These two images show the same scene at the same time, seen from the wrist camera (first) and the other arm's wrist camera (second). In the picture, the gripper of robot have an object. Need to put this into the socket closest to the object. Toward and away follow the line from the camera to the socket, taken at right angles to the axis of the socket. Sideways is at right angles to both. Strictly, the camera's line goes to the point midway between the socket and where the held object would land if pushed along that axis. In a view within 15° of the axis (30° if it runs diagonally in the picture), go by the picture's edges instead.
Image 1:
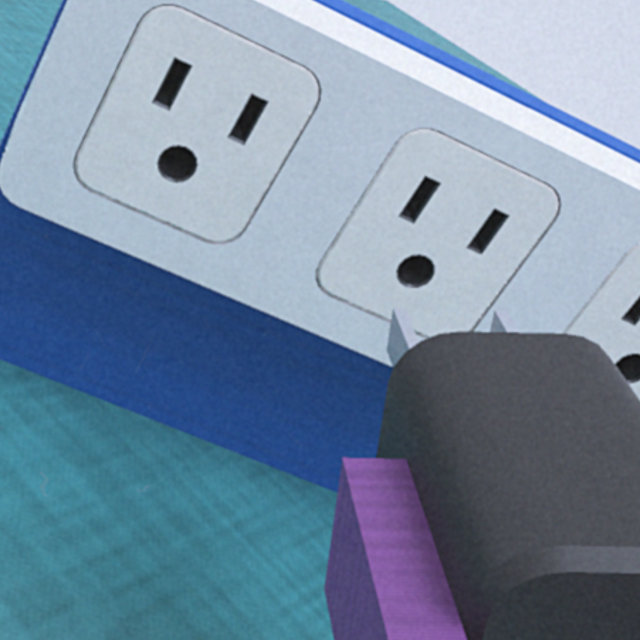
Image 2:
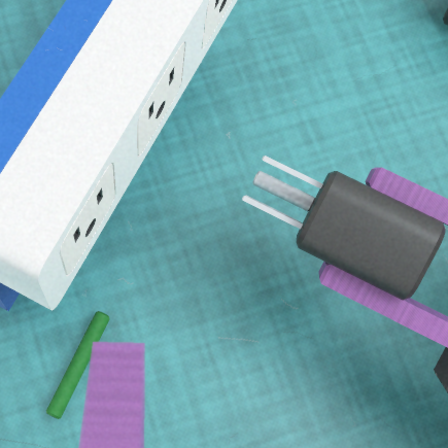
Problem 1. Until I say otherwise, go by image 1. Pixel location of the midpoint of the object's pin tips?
(438, 362)

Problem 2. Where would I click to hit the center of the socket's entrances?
(435, 242)

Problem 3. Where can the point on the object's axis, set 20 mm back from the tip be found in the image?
(481, 460)

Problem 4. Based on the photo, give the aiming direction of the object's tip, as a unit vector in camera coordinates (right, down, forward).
[0.01, -0.49, 0.87]

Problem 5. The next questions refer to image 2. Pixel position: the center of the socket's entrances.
(161, 101)

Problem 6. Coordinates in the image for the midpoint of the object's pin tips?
(254, 177)

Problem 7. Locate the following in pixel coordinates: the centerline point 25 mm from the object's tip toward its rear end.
(331, 215)

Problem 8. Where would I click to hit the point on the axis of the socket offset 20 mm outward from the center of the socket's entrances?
(220, 130)

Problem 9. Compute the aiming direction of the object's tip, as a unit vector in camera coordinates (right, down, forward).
[-0.88, -0.45, 0.13]

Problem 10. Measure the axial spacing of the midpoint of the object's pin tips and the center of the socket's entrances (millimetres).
35.0 mm

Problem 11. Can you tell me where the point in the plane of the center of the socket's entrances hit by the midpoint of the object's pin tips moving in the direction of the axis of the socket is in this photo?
(149, 125)

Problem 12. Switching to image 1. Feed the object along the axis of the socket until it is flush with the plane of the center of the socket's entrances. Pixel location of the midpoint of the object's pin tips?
(386, 241)

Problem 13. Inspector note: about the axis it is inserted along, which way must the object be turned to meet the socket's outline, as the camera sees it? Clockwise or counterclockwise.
clockwise

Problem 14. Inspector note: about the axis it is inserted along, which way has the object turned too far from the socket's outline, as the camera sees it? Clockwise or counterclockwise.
counterclockwise

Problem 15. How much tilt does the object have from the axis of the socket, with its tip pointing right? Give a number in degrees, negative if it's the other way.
0

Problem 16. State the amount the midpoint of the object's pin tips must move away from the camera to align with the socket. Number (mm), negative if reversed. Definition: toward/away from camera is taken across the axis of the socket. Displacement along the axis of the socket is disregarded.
3.9

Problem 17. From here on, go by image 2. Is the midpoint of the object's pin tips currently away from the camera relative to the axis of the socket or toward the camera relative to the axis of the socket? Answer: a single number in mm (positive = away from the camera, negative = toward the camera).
0.2
